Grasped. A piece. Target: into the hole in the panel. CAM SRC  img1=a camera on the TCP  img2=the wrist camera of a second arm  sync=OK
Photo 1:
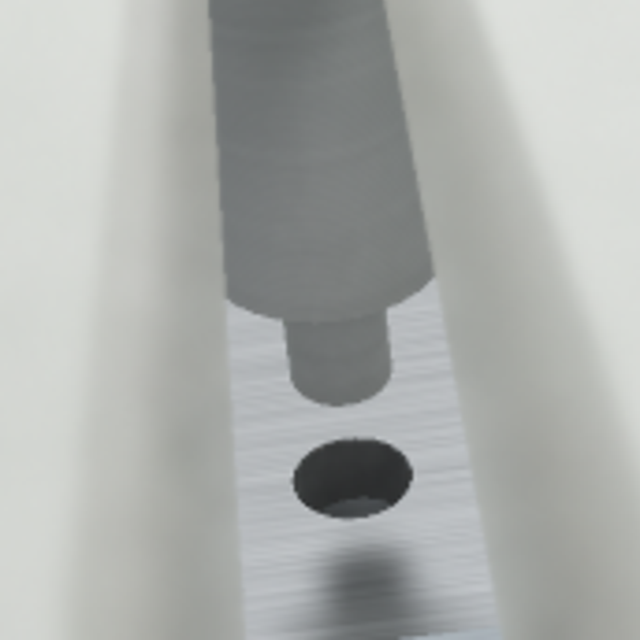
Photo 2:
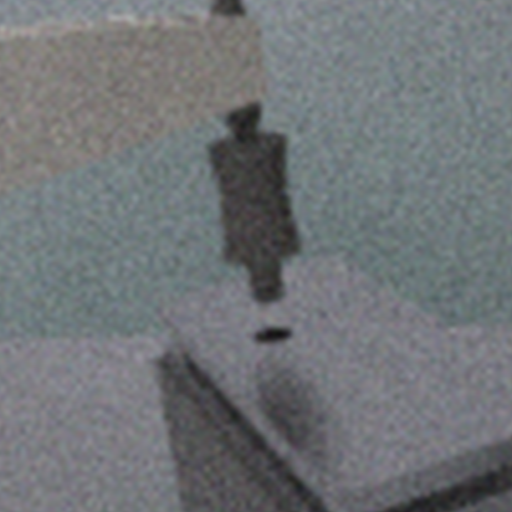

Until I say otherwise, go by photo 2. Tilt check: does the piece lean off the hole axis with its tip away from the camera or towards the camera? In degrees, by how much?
0°
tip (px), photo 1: (341, 374)
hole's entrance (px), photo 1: (352, 477)
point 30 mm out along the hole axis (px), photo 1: (308, 114)
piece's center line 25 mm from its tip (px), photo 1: (303, 64)
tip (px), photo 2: (268, 298)
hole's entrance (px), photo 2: (273, 335)
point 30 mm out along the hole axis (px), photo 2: (255, 204)
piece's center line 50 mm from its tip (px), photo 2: (236, 70)
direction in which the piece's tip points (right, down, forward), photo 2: [0.14, 0.94, 0.31]
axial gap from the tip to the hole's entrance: 9 mm
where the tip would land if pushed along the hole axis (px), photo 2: (273, 335)
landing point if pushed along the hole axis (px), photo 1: (354, 477)
